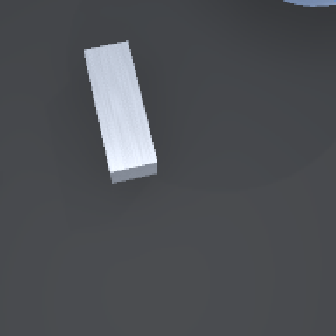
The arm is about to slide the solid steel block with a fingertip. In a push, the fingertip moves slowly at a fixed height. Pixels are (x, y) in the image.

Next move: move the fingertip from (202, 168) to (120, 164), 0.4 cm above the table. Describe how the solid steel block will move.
It slides, and turns clockwise by about 35° (seen from above).
